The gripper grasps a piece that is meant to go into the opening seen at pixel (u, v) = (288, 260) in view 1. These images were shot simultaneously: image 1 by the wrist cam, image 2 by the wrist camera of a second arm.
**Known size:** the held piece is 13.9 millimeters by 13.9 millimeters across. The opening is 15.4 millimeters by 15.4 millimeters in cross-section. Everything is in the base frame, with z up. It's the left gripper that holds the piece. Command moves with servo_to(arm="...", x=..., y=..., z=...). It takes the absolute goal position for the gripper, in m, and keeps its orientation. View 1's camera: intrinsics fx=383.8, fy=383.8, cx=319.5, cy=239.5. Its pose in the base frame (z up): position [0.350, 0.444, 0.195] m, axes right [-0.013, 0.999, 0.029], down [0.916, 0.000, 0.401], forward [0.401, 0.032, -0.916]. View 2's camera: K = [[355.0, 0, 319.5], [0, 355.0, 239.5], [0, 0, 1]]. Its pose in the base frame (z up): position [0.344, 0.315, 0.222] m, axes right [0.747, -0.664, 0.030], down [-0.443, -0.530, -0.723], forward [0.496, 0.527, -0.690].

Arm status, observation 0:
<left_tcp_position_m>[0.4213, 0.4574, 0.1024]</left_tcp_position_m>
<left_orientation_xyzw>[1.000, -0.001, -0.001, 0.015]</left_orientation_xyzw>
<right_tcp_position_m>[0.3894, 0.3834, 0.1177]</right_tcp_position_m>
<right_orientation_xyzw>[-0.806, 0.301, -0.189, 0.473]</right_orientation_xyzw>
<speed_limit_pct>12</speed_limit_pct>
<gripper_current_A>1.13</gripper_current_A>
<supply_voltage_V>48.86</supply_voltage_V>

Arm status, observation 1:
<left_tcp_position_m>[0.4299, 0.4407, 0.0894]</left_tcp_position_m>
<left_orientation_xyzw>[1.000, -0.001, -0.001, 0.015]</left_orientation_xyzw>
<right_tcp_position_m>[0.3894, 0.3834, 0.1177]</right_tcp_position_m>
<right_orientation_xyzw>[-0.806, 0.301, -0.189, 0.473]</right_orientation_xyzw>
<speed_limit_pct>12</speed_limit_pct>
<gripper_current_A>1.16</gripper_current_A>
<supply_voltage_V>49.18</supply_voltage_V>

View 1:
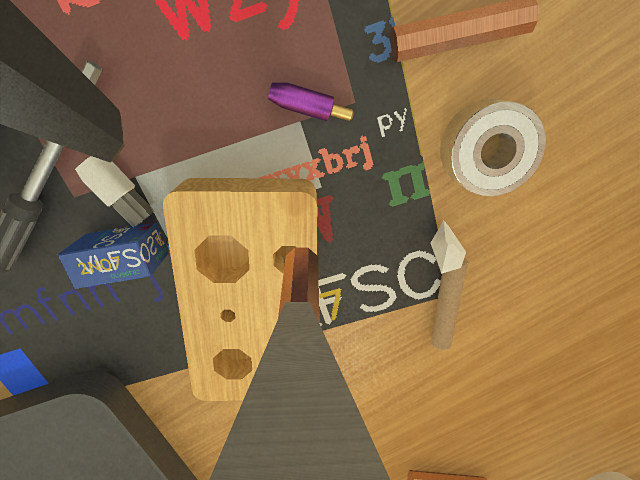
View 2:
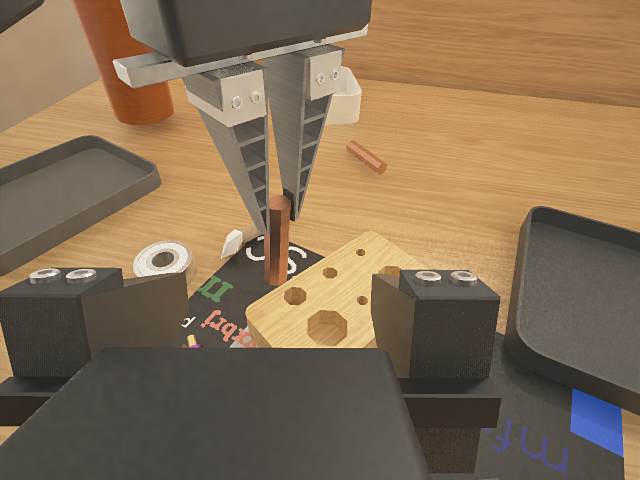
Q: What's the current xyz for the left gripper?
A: [0.4299, 0.4407, 0.0894]
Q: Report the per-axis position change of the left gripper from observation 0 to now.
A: [0.0086, -0.0167, -0.0130]
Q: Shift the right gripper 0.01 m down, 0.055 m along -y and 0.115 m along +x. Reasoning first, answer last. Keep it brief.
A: Now at [0.3894, 0.3834, 0.1177]
Move by [0.1150, -0.0550, -0.0100]
x: 0.3894 + 0.1150 = 0.5044
y: 0.3834 - 0.0550 = 0.3284
z: 0.1177 - 0.0100 = 0.1077
=> servo_to(arm="right", x=0.5044, y=0.3284, z=0.1077)
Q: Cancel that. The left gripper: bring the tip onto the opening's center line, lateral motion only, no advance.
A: servo_to(arm="left", x=0.4398, y=0.4339, z=0.0894)
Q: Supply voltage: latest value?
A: 49.18 V
